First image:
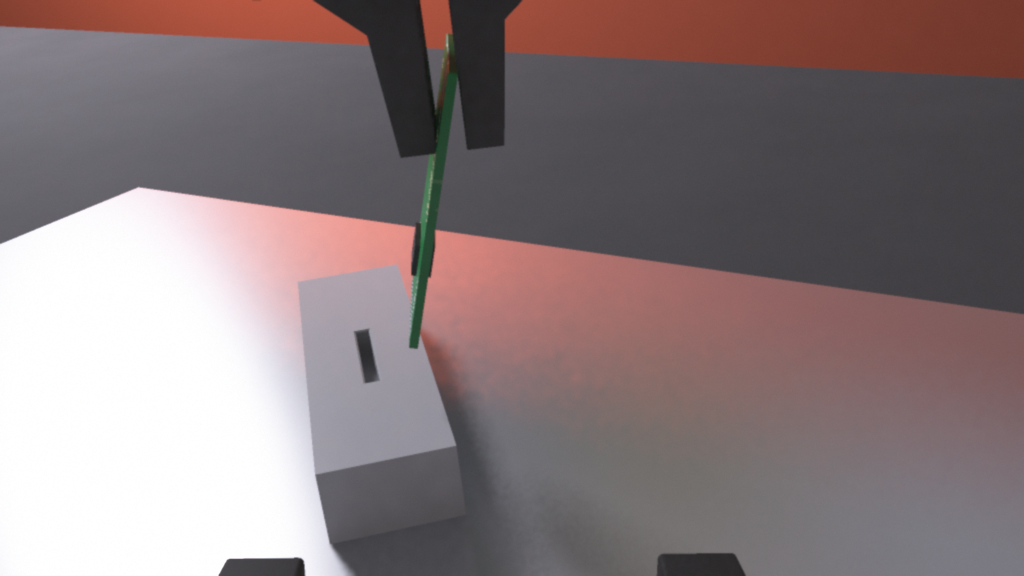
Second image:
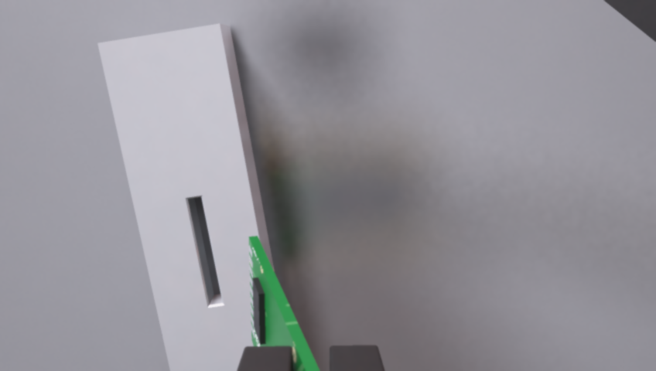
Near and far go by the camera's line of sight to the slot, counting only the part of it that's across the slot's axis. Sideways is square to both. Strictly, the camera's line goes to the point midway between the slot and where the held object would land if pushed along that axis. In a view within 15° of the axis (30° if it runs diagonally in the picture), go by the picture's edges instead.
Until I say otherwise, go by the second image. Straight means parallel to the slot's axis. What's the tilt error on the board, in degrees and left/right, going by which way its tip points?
16.0° left
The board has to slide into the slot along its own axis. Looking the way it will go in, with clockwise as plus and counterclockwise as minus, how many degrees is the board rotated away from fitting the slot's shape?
+8.5°
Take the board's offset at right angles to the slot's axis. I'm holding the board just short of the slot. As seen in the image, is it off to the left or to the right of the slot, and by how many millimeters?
To the right, 11.2 mm
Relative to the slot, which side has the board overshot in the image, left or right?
Right
